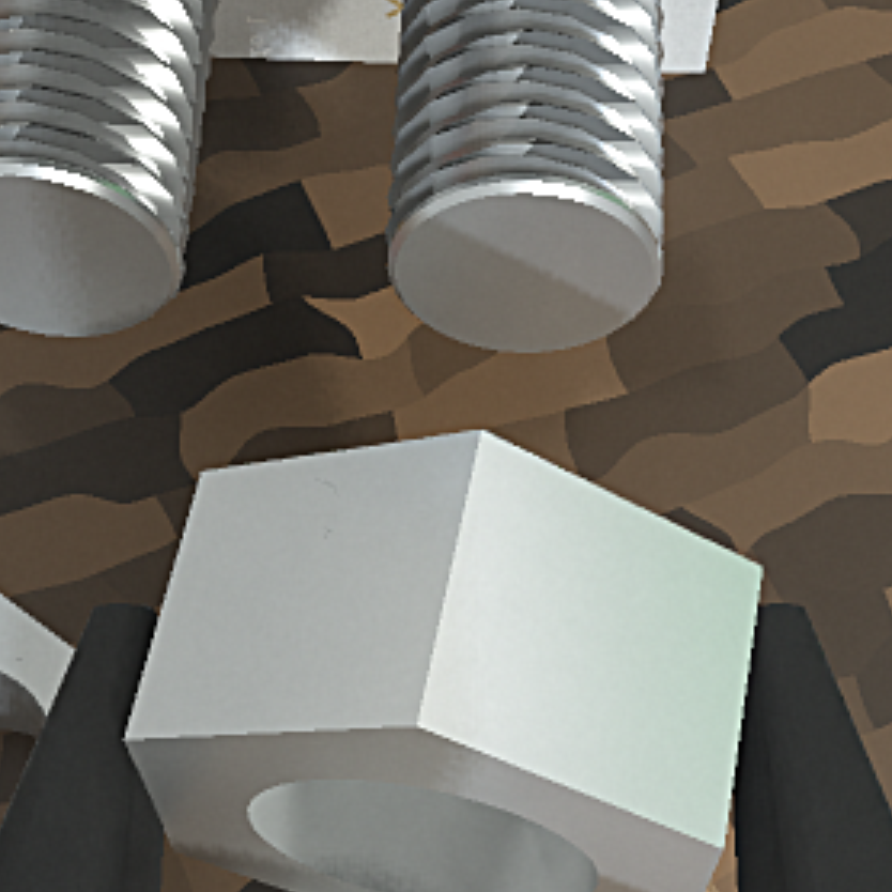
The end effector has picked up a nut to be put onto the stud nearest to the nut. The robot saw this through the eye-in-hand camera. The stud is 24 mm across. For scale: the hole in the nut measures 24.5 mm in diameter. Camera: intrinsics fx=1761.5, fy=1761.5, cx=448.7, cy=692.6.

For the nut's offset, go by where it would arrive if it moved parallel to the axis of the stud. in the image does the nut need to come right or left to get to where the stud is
right
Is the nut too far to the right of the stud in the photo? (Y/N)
N
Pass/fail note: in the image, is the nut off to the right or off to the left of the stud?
Off to the left
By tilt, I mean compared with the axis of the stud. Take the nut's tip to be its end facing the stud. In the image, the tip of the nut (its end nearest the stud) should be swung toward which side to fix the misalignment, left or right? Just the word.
left
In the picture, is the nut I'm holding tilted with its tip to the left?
No
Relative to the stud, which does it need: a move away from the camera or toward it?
away
